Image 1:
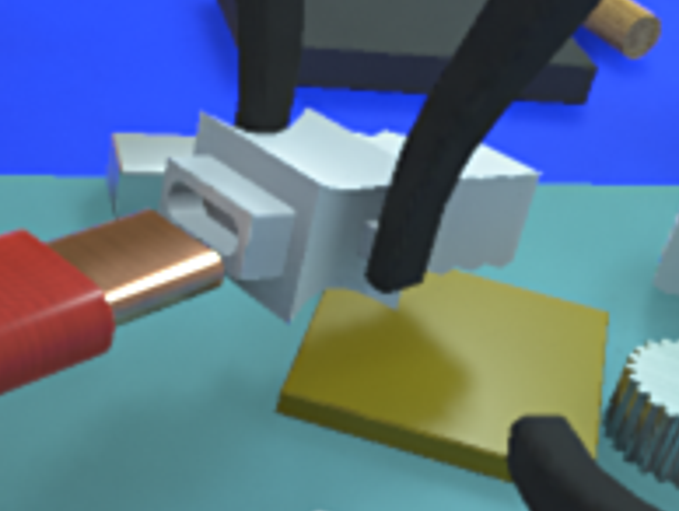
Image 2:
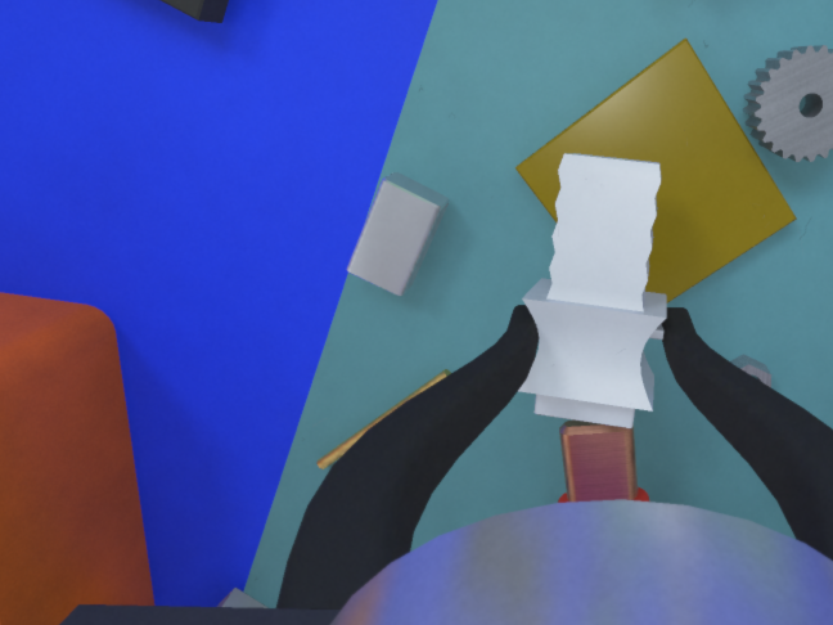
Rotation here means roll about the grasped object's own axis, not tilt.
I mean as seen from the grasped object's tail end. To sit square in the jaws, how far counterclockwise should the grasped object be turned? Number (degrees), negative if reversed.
+6
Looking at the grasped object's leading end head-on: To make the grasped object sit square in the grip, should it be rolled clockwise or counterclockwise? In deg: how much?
6 degrees clockwise
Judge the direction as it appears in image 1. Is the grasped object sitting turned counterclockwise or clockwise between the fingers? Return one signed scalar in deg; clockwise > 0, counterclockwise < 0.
-6
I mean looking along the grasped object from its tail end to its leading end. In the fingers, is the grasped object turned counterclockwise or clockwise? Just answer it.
Clockwise
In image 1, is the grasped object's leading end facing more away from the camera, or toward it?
Toward
